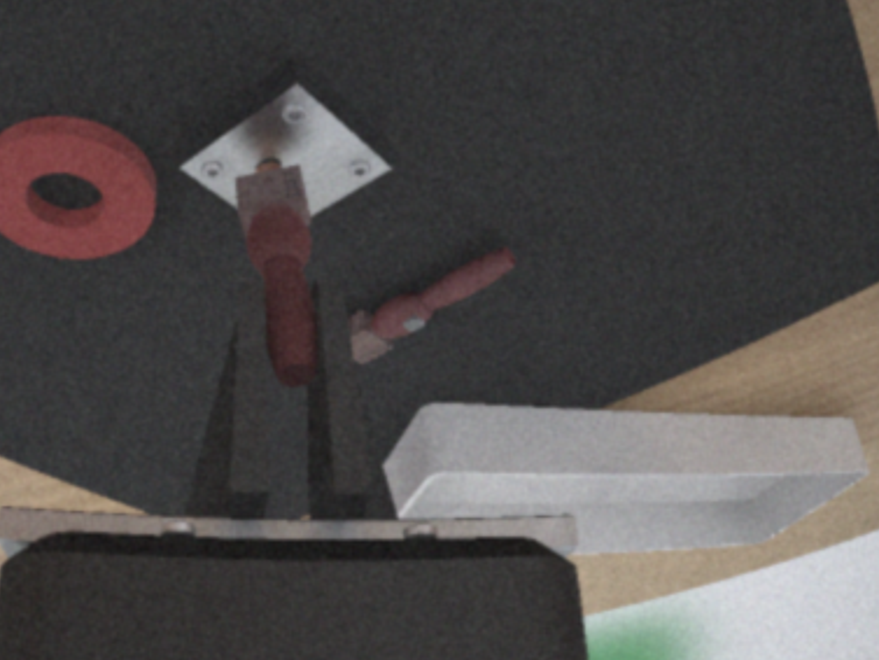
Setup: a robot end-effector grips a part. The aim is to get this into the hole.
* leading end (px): [268, 170]
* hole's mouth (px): [268, 167]
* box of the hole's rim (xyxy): [255, 158, 281, 176]
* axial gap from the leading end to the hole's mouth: 0.001 m
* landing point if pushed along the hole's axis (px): [268, 168]
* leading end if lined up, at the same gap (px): [268, 169]

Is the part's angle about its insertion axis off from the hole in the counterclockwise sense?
No.

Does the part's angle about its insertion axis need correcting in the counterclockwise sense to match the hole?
Yes.

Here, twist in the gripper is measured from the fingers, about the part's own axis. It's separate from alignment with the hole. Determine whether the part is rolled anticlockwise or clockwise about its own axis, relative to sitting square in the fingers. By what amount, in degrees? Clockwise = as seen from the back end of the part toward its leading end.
Can't tell exactly from this view: probably between 12° clockwise and 18° anticlockwise. I'd look again from closer, or from another side.

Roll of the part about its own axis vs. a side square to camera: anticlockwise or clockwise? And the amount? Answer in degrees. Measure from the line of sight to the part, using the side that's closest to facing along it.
Hard to tell from this view: somewhere between 13° clockwise and 16° anticlockwise. A closer look or another angle would help.

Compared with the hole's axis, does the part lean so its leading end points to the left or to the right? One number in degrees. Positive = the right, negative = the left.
-3

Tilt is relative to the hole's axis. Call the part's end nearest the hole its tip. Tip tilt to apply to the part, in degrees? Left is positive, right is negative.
-3°

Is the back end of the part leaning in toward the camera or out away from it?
toward

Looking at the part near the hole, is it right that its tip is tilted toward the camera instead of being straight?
No
